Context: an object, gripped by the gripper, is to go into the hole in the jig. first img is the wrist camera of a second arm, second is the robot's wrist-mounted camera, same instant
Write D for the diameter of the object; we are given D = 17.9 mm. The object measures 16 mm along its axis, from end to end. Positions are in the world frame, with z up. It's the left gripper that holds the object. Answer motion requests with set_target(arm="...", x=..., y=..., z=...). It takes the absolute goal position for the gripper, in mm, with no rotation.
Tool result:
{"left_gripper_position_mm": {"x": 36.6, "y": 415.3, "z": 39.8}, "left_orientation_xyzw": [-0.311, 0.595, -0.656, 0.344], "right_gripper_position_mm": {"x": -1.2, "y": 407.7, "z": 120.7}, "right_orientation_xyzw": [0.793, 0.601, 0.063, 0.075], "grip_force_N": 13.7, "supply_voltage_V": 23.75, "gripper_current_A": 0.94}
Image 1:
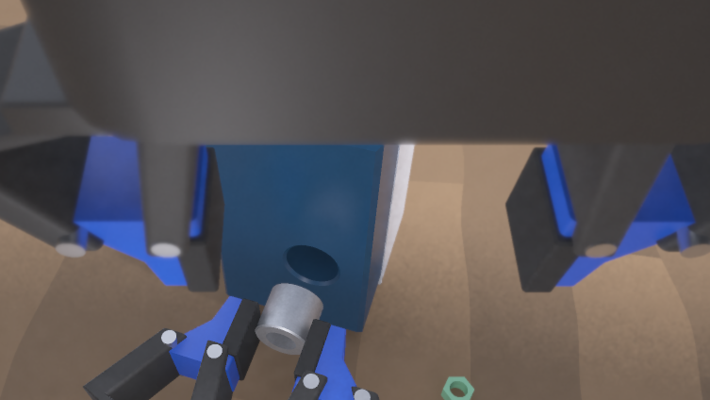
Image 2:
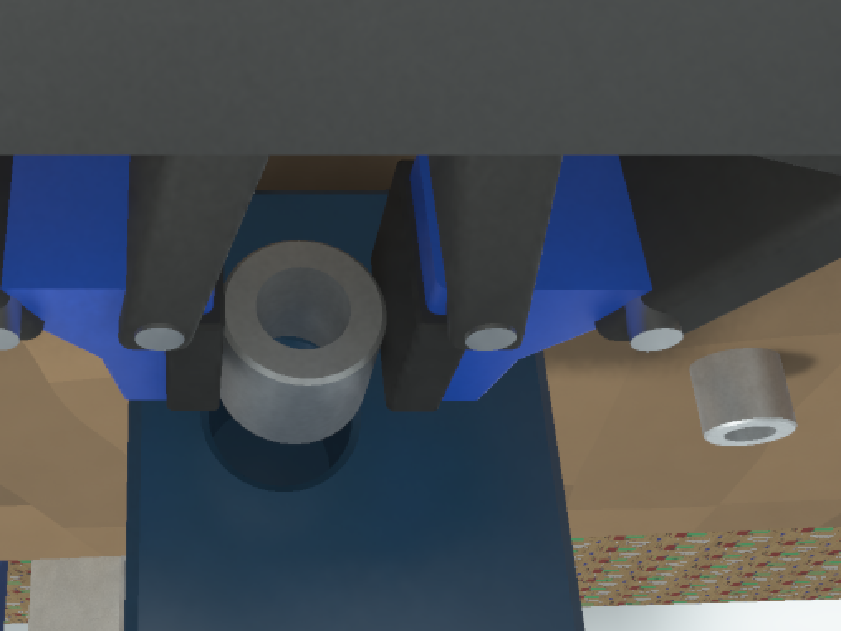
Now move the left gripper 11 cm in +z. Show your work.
Now at {"x": 36.6, "y": 415.3, "z": 39.8}
Move by {"x": 0.0, "y": 0.0, "z": 110.0}
x: 36.6 + 0.0 = 36.6
y: 415.3 + 0.0 = 415.3
z: 39.8 + 110.0 = 149.8
=> set_target(arm="left", x=36.6, y=415.3, z=149.8)
